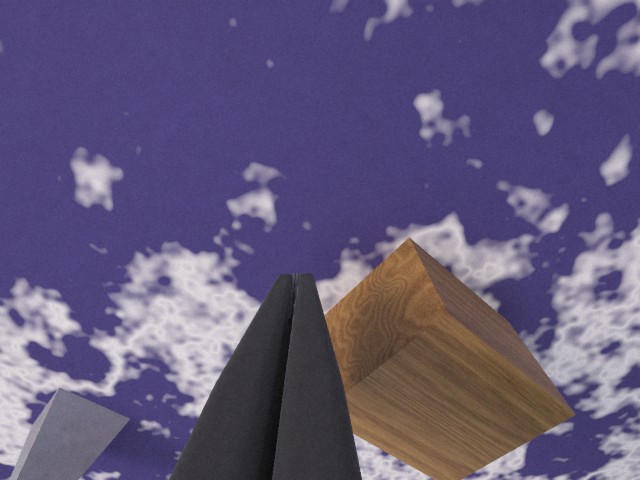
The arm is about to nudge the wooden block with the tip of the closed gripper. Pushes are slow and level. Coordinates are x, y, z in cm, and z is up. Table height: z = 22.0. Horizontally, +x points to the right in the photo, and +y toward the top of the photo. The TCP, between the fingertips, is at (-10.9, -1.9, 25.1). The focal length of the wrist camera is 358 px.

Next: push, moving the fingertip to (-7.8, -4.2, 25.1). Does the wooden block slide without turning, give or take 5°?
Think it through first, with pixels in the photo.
The push goes from (297, 299) to (400, 359).
In the photo, it goes mostly right.
The center of mass is at (428, 361). Projected to the push's height, it's at (437, 386).
The push's line passes through the center of mass.
Pushing right, through the center of mass, slides it with almost no turn.
Answer: Yes

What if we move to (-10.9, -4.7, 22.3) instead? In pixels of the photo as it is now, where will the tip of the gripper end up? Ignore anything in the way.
(303, 314)

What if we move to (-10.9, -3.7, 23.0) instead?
(301, 303)
